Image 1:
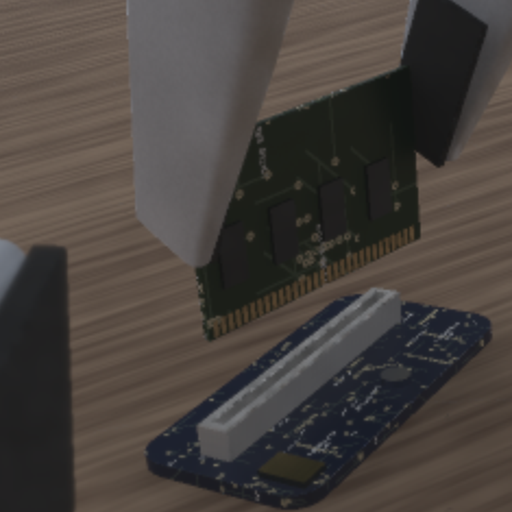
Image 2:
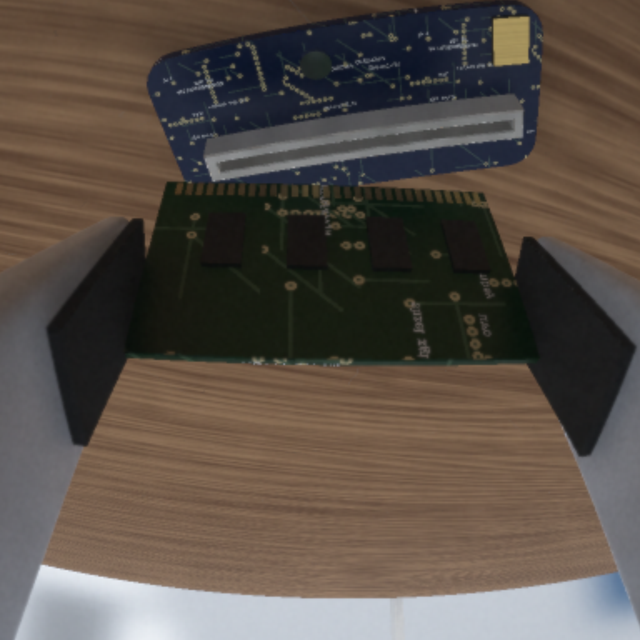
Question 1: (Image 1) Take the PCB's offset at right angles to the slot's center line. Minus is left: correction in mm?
-4.2 mm
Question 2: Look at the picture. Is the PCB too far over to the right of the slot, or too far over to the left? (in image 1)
right
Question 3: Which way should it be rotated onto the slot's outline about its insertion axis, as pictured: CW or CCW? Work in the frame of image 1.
CCW
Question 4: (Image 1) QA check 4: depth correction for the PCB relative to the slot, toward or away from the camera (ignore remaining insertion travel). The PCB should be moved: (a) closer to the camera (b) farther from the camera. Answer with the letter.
a
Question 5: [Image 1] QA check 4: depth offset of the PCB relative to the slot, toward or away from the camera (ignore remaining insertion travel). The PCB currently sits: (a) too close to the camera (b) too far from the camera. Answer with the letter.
b
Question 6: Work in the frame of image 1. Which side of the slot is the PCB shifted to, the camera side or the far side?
The far side, 7.6 mm.
